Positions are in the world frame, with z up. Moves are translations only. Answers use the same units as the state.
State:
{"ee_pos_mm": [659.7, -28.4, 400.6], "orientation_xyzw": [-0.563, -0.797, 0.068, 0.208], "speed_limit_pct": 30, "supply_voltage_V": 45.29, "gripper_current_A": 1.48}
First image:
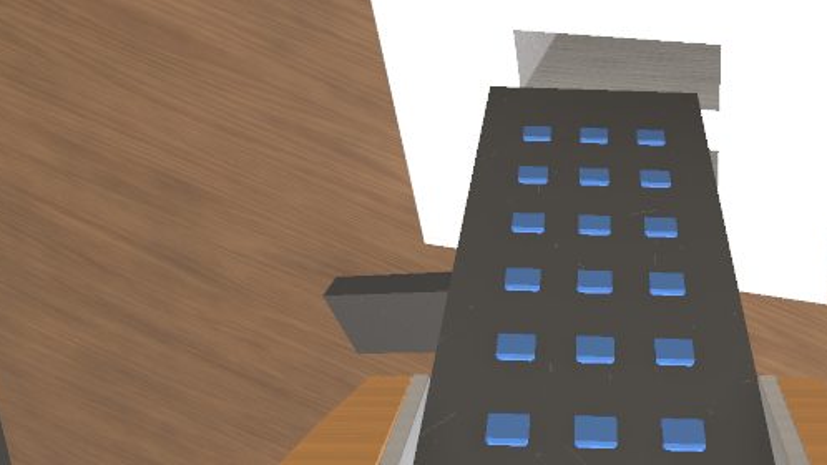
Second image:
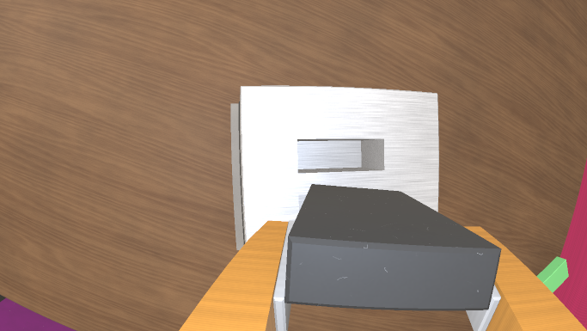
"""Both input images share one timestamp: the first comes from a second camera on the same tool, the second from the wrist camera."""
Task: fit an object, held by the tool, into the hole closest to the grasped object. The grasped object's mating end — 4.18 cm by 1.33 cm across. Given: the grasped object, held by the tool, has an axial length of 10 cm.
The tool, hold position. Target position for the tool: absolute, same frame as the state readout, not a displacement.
[659.7, -28.4, 400.6]

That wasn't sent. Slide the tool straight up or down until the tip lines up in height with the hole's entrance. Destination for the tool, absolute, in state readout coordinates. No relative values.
[659.7, -28.4, 390.4]
